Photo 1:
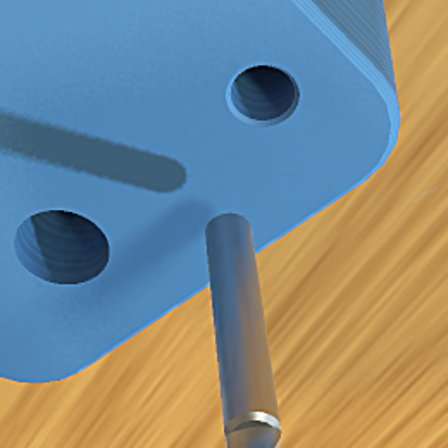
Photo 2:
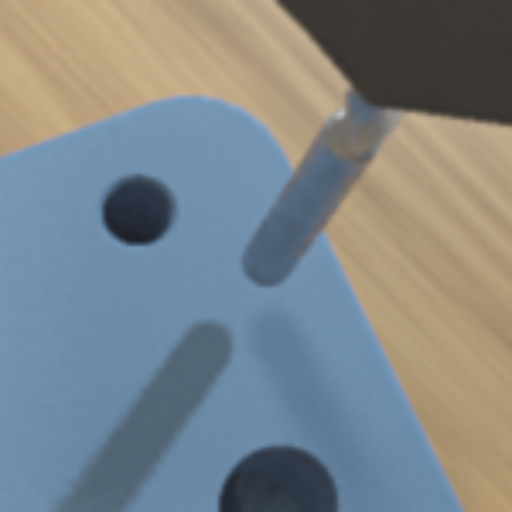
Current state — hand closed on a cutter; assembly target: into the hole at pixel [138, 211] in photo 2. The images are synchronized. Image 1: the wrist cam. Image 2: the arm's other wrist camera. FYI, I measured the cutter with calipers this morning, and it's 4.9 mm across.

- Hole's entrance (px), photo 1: [262, 95]
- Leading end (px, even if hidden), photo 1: [228, 228]
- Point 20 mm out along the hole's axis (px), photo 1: [259, 215]
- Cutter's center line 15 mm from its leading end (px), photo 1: [240, 326]
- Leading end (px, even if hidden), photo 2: [265, 264]
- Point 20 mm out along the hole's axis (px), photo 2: [172, 142]
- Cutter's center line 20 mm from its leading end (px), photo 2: [325, 176]
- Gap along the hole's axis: 6 mm
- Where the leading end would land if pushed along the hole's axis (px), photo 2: [251, 282]
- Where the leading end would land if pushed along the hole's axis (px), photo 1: [230, 191]
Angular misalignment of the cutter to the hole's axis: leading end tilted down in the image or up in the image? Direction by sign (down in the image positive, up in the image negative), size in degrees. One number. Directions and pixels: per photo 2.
6
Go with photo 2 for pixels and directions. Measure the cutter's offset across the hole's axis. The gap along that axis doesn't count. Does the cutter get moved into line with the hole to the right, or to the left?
left
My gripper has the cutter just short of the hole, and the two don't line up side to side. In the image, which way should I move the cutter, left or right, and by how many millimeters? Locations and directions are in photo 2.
Left, 12 mm
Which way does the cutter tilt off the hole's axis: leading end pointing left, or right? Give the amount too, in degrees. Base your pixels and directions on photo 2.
1 degree left
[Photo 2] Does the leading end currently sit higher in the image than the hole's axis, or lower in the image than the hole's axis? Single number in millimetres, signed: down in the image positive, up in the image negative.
6
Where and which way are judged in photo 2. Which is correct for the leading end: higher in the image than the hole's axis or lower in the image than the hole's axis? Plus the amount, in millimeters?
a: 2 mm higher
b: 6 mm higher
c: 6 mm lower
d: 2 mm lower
c
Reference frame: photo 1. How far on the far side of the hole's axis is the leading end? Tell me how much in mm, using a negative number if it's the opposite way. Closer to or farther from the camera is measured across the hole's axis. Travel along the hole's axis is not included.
13
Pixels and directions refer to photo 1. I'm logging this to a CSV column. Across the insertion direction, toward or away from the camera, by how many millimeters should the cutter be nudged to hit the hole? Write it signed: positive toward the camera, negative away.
13
